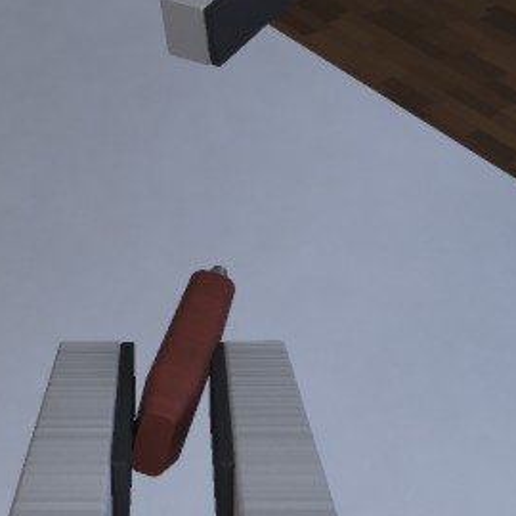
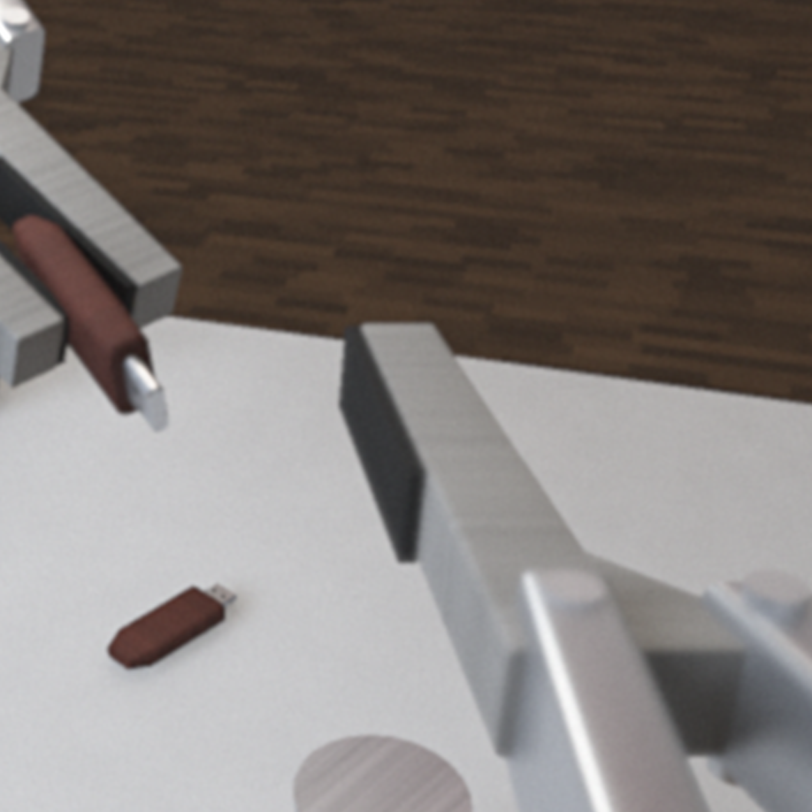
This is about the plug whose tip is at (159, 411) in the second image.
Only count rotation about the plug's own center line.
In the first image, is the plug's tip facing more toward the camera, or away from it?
away

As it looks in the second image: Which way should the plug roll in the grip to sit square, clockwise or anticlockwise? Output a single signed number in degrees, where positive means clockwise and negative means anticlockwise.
12.9

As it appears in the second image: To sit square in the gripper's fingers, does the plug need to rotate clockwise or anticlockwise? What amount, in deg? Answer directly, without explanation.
12.9° clockwise
